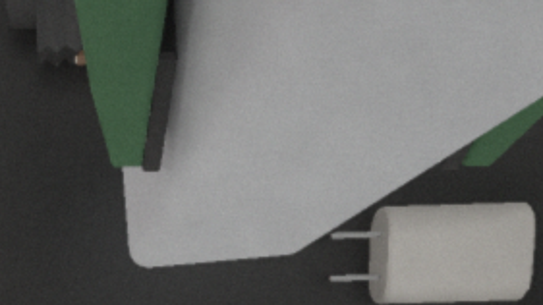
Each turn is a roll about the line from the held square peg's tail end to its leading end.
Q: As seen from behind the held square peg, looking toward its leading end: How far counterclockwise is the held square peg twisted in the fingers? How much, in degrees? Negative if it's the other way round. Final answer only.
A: 5
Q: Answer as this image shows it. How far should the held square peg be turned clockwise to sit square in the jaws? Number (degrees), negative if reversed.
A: 5
